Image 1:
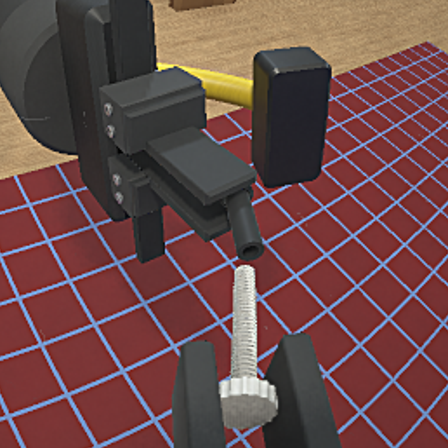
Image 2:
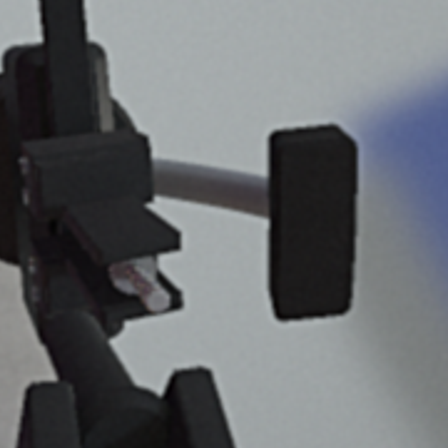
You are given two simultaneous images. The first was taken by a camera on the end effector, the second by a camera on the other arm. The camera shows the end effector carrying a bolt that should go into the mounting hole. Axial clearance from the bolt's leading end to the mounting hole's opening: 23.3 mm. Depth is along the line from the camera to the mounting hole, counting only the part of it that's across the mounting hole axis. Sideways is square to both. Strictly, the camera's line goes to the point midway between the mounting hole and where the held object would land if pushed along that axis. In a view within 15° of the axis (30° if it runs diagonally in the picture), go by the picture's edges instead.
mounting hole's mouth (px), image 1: (250, 251)
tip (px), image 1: (244, 272)
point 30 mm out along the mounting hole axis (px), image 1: (275, 350)
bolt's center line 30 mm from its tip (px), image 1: (242, 402)
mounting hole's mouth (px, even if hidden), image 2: (71, 335)
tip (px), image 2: (158, 302)
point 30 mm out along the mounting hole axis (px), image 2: (32, 259)
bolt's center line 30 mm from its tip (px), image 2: (133, 270)
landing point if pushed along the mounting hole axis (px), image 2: (214, 363)
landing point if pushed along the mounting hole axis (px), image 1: (226, 194)
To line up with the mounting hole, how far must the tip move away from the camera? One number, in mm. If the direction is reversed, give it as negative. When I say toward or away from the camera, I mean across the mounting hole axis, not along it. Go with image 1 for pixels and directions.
+21.0
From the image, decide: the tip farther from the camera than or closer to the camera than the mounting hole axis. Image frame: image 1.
closer
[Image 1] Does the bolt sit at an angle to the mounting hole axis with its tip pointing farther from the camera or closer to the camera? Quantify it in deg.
farther, 11.7 deg
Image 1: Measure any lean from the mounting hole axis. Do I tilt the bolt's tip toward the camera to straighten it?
Yes.
